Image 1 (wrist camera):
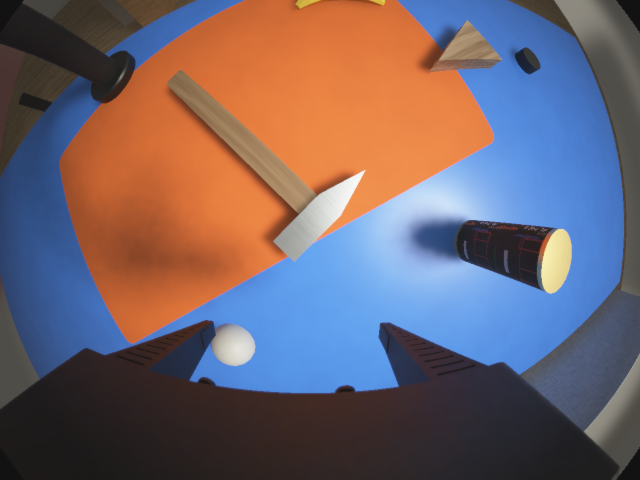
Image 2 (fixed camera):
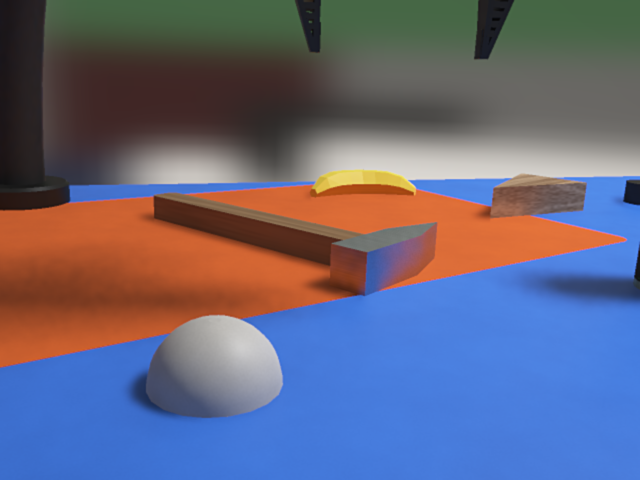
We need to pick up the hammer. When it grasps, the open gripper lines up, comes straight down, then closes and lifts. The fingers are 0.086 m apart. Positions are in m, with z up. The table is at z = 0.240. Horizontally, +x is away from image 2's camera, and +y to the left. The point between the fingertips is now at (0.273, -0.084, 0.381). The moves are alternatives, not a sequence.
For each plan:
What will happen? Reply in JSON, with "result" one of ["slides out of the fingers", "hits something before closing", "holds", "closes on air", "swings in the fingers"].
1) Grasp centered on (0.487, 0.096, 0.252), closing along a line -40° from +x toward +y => {"result": "swings in the fingers"}
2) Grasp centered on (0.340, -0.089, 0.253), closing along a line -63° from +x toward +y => {"result": "hits something before closing"}
